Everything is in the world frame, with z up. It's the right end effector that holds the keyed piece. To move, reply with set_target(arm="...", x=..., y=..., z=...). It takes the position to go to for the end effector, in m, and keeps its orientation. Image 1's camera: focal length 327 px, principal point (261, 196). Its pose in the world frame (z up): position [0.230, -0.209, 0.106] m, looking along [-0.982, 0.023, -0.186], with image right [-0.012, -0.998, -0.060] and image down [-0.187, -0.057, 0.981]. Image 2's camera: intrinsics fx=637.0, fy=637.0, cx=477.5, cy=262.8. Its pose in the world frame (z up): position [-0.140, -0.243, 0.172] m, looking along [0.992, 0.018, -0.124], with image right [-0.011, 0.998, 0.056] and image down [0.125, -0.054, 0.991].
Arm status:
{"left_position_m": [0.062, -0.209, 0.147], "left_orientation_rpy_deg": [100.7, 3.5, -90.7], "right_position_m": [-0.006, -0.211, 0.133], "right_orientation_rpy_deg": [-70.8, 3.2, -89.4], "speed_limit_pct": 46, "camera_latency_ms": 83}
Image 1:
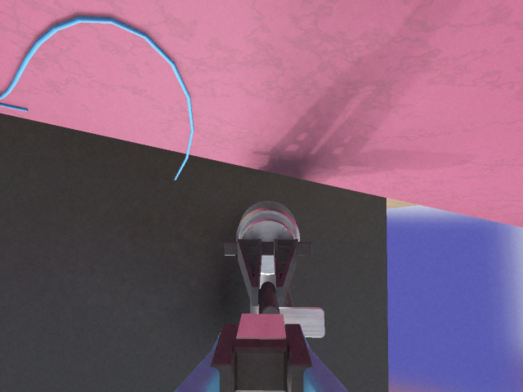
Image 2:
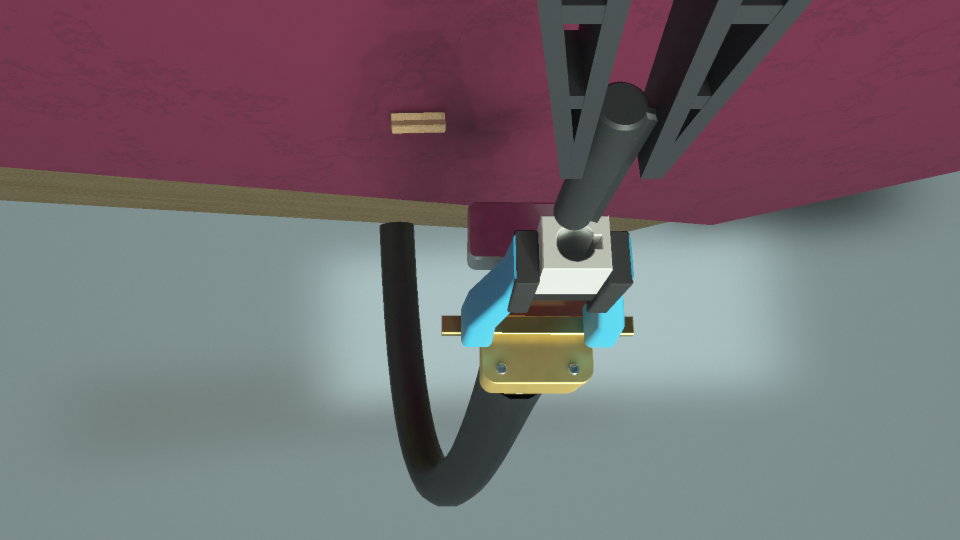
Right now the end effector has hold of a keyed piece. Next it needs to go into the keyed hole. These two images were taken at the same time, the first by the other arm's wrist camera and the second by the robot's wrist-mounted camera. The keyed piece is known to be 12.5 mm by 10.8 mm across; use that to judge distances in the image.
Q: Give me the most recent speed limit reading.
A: 46%
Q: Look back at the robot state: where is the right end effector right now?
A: [-0.006, -0.211, 0.133]
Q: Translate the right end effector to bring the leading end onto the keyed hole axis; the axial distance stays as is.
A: set_target(arm="right", x=-0.006, y=-0.207, z=0.133)
